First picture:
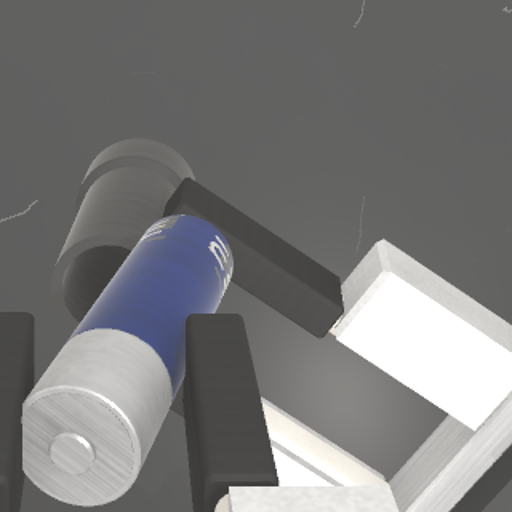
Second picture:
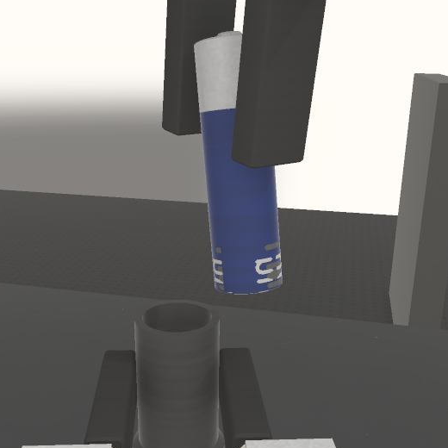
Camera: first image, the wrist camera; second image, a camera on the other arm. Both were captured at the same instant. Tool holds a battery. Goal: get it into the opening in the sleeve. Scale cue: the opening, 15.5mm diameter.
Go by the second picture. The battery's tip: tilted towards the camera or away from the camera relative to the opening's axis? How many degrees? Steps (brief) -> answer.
If it were straight, the battery would be seen about 68° from end-on
It's seen about 76° from end-on
Its tail end leans 76 - 68 = 8° away from the camera, so its tip points towards the camera
Answer: Towards, 8°

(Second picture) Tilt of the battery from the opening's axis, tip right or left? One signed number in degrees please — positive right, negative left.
+5

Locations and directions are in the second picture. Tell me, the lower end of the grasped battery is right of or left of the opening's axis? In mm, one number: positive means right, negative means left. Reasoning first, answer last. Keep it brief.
Tip at (248,286), opening at (177,316)
Gap along the axis ≈ 9.1 mm
Pushed straight in, it lands at (247,324)
Its miss has a component of 70.4 px right
Scale that way ≈ 4.54 px/mm
Offset = 70.4 / 4.54 = 15.5 mm
Answer: +15.5

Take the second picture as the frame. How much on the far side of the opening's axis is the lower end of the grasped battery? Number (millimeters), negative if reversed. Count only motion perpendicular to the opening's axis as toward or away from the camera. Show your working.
The second picture: tip at (248,286), opening at (177,316)
The first picture: tip at (186,259), opening at (110,290)
Let g be the gap along the axis, d the offset away from the second picture's camera, and s the offset to the right in the second picture
s ≈ 15.5 mm
In the second picture it looks 6.2 mm out along the axis: 0.91 g + 0.42 d - 0.03 s = 6.2
In the first picture it looks 9.2 mm across the axis (right is positive): -0.93 d + 0.37 s = 9.2
Solving: g = 9.0 mm, d = -3.7 mm
Answer: -3.7
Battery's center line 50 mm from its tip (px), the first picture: (74,448)
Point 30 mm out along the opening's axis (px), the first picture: (80,391)
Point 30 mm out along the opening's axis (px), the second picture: (175,184)
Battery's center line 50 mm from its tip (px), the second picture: (229,40)
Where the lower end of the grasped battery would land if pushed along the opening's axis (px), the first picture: (190,234)

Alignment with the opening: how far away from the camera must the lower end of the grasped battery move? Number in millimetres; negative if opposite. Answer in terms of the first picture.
+12.4

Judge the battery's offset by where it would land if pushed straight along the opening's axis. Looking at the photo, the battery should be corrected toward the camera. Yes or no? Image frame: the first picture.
No

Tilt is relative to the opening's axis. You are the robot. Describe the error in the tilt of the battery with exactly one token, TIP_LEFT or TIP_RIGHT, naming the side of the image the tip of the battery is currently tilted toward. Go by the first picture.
TIP_RIGHT

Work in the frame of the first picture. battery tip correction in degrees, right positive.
-9
